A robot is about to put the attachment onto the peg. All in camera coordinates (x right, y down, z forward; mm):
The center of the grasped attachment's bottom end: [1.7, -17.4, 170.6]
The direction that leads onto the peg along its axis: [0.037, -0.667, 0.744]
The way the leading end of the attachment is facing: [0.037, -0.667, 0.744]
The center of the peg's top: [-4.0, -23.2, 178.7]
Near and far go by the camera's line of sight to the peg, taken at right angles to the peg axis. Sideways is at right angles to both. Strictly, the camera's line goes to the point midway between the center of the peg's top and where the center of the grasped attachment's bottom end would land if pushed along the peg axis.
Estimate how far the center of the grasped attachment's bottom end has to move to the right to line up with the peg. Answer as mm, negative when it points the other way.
-5.9

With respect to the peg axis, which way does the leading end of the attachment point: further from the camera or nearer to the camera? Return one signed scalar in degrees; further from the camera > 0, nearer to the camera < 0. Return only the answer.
0

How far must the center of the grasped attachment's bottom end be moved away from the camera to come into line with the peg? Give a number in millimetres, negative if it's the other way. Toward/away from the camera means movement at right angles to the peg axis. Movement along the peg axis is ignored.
+1.5

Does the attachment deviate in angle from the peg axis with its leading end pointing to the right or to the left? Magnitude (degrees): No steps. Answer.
0°
